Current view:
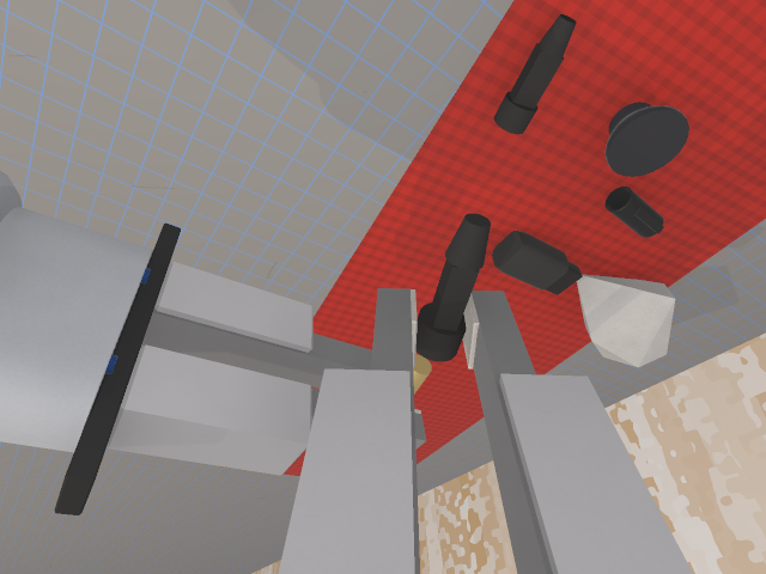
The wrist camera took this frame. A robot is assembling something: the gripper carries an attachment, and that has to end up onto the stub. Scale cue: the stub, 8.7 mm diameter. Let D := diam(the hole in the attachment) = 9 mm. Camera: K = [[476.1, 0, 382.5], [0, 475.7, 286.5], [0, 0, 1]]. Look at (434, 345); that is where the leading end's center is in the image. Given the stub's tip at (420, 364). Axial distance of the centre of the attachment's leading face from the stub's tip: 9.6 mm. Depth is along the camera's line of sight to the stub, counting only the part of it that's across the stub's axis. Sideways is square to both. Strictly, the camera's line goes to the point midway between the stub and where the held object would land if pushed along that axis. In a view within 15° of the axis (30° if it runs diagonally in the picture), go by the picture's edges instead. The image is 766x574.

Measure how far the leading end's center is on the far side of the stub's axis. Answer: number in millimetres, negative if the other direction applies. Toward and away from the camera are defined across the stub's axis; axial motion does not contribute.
1.5
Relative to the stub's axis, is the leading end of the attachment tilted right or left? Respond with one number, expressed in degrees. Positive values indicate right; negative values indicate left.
12
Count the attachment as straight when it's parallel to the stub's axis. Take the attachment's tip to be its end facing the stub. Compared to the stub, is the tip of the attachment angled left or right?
Right.
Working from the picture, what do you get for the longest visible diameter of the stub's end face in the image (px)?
25 px
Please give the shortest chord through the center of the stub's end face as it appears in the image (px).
17 px
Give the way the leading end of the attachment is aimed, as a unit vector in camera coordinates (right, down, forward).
[-0.19, 0.79, 0.58]
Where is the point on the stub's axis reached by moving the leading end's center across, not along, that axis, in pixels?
(432, 347)
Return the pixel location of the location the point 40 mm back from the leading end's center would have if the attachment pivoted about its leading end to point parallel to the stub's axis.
(494, 258)
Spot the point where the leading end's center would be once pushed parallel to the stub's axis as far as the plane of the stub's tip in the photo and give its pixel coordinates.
(422, 362)
